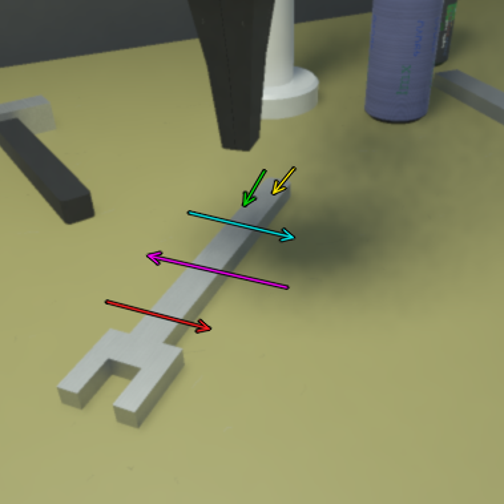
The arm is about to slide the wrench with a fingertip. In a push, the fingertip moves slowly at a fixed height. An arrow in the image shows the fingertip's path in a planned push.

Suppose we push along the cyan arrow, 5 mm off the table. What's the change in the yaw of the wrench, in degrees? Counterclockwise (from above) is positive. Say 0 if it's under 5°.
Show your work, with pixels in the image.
The push goes from [189, 212] to [292, 237].
In the image, it goes mostly right.
The center of mass is at [201, 281].
The push's line passes above the center of mass.
Pushing right, above the center of mass, turns it clockwise.
Answer: -23
